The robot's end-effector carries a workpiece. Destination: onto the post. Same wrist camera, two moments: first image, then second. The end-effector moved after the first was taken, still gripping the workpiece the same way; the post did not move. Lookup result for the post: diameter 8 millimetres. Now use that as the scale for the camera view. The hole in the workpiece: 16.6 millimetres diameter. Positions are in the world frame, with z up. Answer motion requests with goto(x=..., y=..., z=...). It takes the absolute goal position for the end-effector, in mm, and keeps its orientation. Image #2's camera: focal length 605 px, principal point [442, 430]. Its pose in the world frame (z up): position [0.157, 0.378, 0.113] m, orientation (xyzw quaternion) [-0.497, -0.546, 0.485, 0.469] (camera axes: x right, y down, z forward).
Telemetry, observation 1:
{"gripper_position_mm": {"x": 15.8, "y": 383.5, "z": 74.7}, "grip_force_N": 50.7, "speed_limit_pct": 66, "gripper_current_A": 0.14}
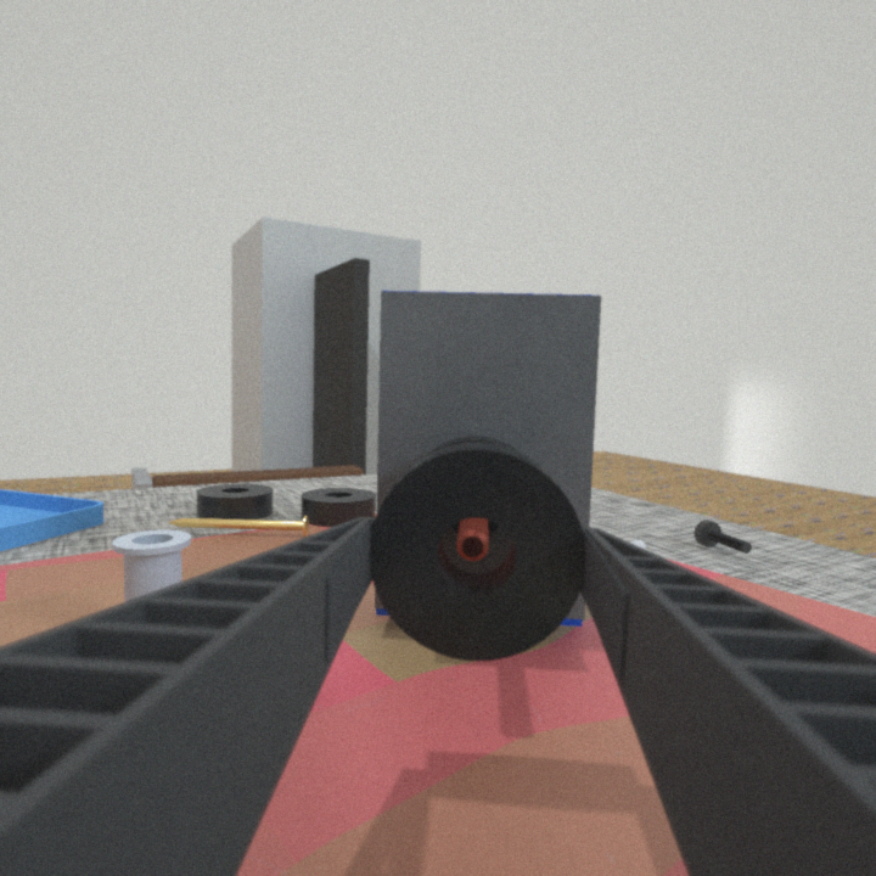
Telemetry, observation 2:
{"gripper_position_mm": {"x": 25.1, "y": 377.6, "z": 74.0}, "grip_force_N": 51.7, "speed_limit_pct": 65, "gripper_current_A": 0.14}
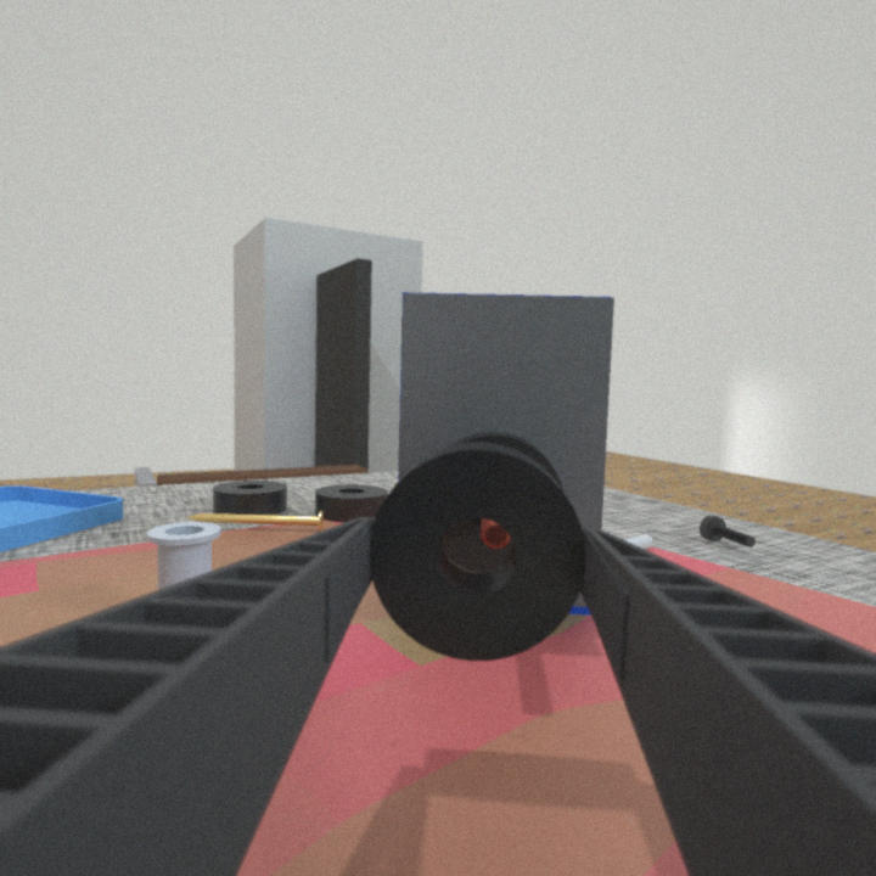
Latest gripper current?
0.14 A
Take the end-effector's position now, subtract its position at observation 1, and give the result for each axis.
{"x": 9.3, "y": -5.9, "z": -0.7}
